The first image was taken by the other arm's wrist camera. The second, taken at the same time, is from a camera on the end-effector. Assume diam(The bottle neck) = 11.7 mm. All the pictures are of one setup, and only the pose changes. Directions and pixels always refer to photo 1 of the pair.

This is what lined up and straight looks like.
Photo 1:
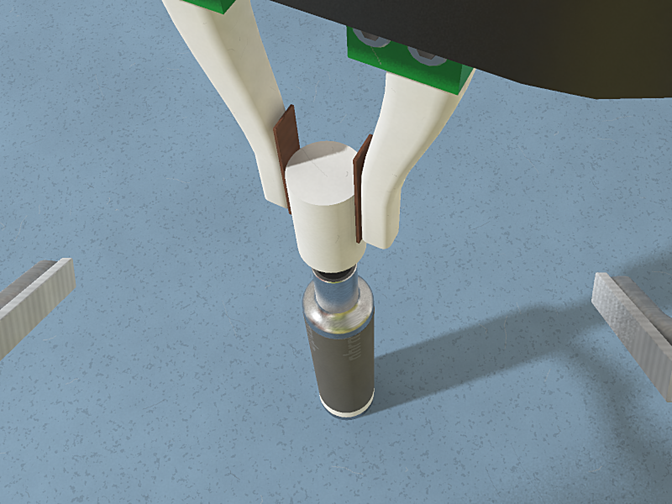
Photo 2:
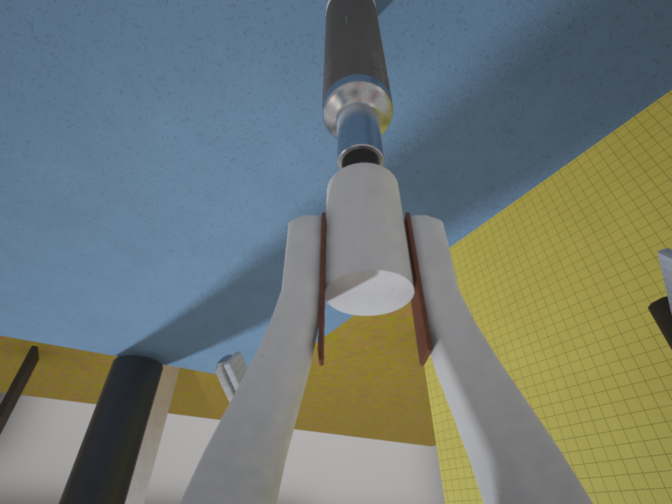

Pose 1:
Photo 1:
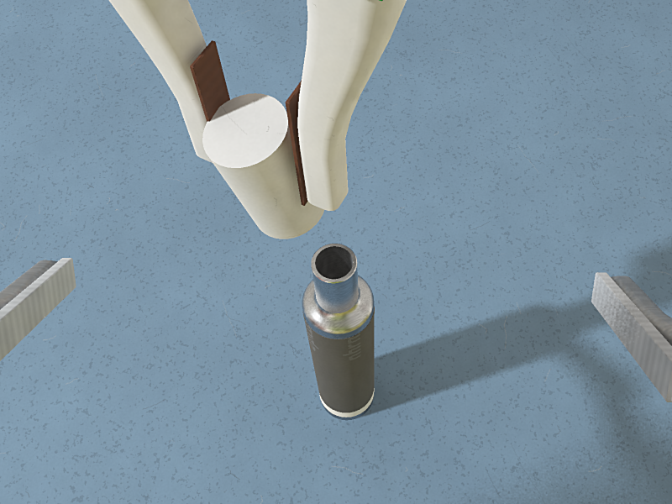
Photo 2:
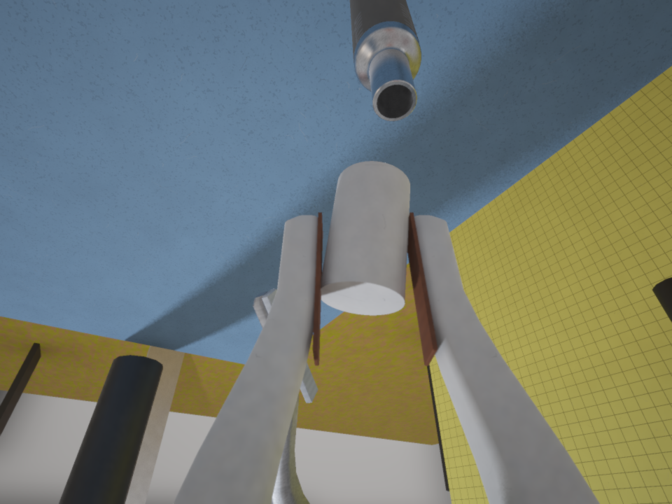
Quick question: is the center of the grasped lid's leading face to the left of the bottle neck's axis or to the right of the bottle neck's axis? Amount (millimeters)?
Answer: Left, 8.4 mm
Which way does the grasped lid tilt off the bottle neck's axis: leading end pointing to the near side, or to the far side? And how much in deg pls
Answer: Far side, 2.2°
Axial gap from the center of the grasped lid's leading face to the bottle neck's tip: 27.0 mm

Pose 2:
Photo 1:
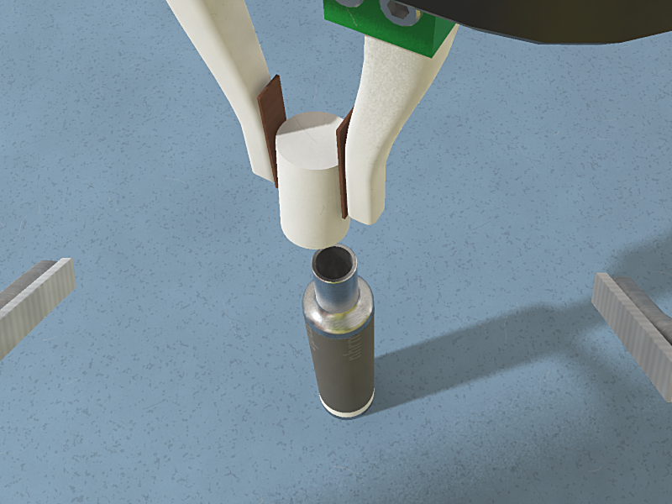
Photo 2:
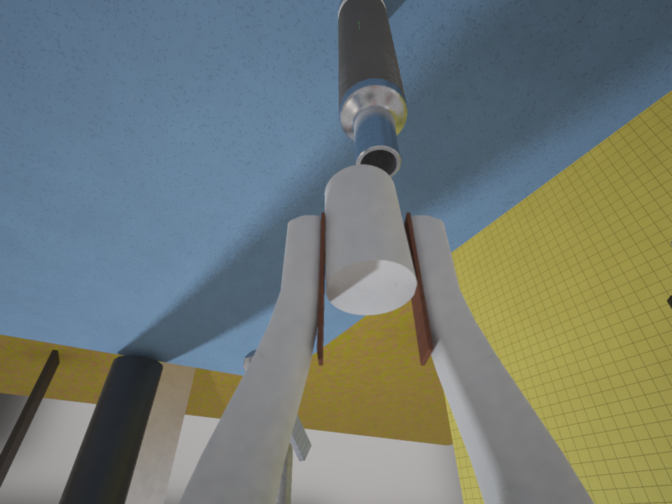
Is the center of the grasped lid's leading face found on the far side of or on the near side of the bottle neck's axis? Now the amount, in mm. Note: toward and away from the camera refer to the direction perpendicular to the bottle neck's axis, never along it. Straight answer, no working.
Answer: Far side, 4.6 mm
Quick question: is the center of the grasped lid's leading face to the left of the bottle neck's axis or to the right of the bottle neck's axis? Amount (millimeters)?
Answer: Left, 3.4 mm
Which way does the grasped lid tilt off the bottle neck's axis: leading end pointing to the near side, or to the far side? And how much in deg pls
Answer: Near side, 3.5°
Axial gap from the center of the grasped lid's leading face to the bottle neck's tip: 12.6 mm

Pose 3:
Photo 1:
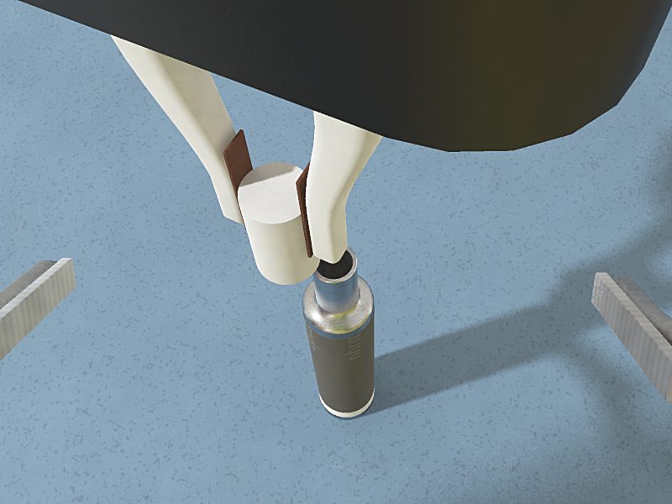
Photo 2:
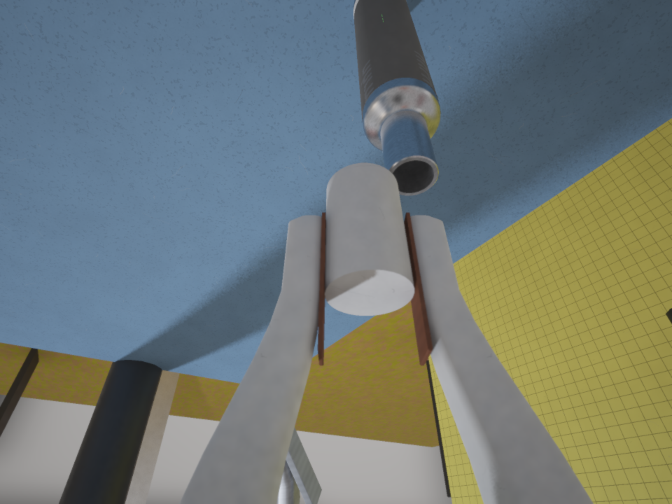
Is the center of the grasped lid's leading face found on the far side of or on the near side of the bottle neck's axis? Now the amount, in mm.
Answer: Far side, 3.7 mm
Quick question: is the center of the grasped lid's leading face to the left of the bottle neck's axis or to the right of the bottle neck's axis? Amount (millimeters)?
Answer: Left, 11.2 mm
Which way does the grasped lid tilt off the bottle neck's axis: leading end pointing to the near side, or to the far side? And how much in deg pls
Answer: 0.0°
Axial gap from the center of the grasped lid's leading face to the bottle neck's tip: 0.2 mm

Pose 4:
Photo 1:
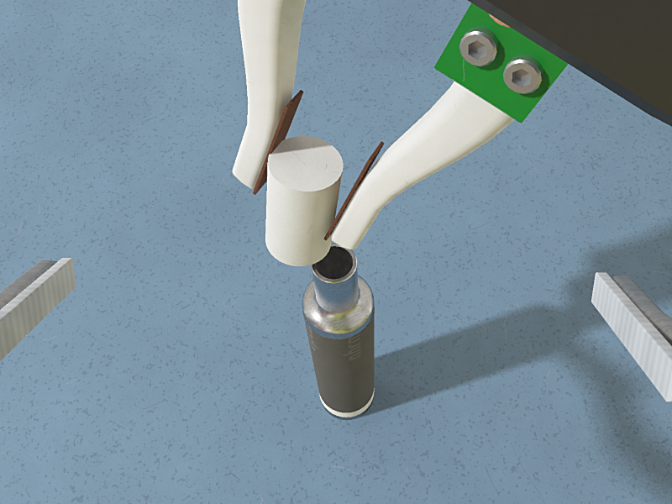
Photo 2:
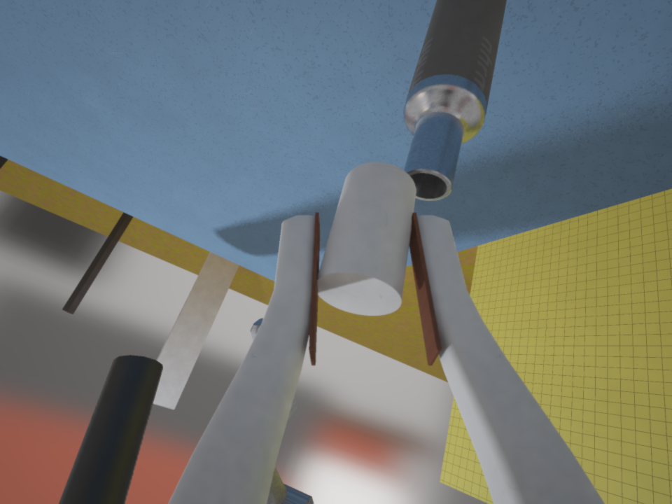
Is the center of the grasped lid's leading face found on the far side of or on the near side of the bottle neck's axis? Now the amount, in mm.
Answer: Far side, 5.8 mm
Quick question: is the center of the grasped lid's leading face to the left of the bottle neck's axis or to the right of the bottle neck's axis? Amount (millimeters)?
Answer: Left, 8.1 mm
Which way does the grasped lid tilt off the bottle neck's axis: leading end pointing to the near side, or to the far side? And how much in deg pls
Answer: Near side, 4.5°
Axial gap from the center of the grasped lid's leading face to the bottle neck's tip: 3.5 mm

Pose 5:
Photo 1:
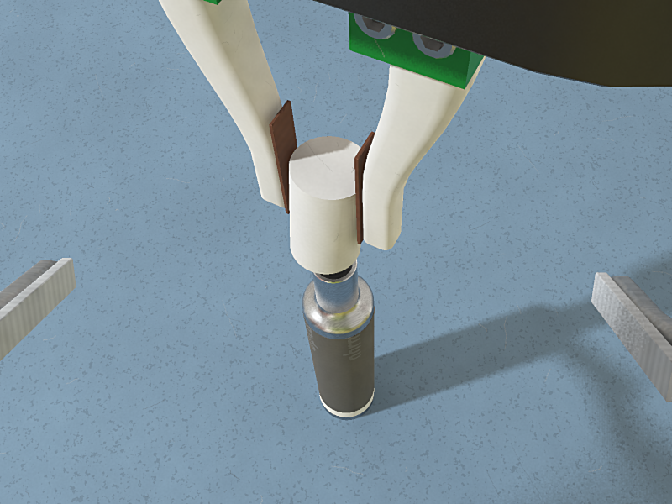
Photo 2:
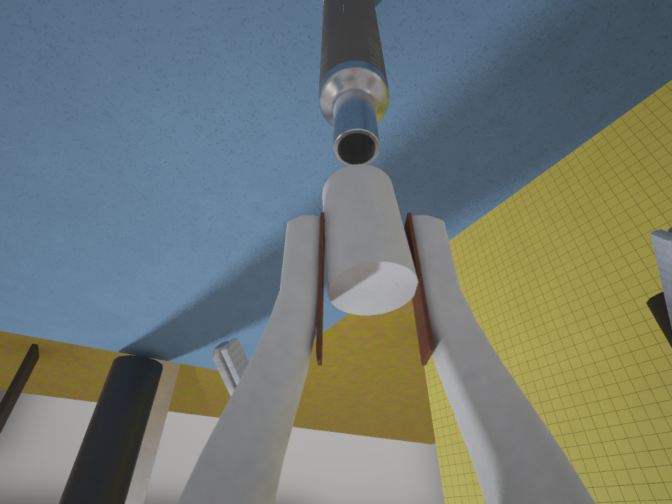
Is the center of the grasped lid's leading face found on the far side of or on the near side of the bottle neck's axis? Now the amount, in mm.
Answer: Near side, 2.2 mm
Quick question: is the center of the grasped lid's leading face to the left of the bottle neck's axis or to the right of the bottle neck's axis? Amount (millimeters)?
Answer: Left, 1.6 mm
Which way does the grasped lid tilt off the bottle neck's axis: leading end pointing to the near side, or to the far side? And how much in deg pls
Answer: Near side, 2.0°
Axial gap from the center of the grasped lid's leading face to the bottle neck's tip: 12.7 mm
